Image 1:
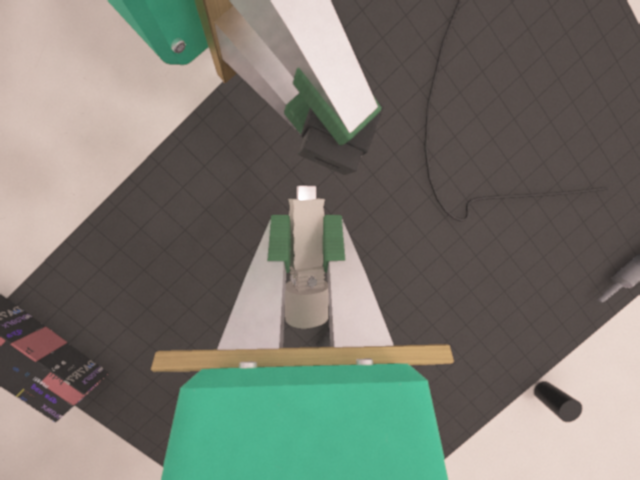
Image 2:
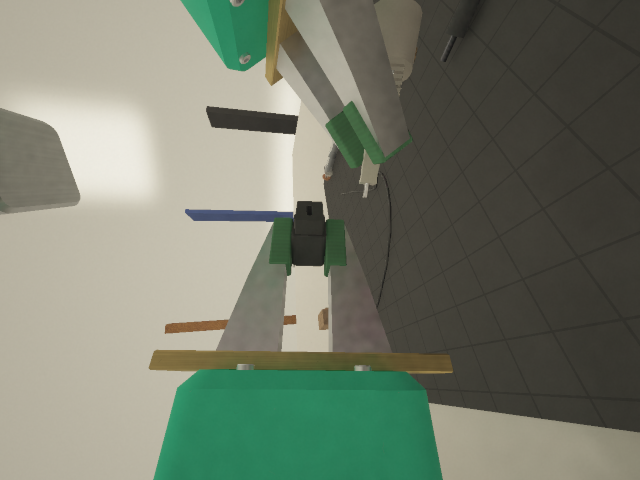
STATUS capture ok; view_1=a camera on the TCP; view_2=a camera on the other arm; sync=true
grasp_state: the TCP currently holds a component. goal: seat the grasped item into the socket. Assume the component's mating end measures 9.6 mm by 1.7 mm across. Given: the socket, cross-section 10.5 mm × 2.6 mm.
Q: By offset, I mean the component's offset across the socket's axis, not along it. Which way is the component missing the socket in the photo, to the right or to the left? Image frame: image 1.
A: It's missing it to the left.
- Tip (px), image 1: (306, 186)
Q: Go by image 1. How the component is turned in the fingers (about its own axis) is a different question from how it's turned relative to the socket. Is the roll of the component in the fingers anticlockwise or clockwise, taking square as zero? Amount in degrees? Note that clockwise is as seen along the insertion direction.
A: Clockwise, 21°
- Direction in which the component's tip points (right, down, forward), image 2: [-0.12, 0.97, 0.20]
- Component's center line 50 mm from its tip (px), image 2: (384, 73)
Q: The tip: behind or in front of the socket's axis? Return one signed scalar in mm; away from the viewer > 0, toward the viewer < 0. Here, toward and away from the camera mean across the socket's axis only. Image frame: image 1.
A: 24.2
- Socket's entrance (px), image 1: (326, 162)
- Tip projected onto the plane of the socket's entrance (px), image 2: (362, 211)
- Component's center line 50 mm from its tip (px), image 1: (306, 284)
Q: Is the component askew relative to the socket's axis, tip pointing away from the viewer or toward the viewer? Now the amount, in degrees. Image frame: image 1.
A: Toward, 9°
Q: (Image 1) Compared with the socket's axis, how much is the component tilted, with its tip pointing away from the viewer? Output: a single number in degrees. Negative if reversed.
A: -9
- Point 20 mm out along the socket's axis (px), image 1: (308, 214)
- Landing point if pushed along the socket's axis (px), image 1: (311, 171)
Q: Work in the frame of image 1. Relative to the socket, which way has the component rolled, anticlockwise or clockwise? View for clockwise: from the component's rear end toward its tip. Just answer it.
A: Clockwise
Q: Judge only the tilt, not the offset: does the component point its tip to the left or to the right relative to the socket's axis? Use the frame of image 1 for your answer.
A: Left
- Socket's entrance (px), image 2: (309, 209)
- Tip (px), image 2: (364, 197)
